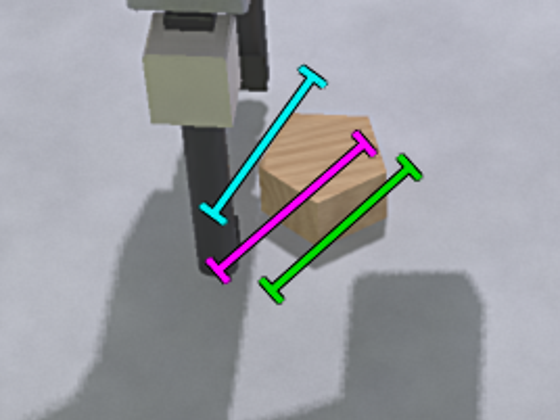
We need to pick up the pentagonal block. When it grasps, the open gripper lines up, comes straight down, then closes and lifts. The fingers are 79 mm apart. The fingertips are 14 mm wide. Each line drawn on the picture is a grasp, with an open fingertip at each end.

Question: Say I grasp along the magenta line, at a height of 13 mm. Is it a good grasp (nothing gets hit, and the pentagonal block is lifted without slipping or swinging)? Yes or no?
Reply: No
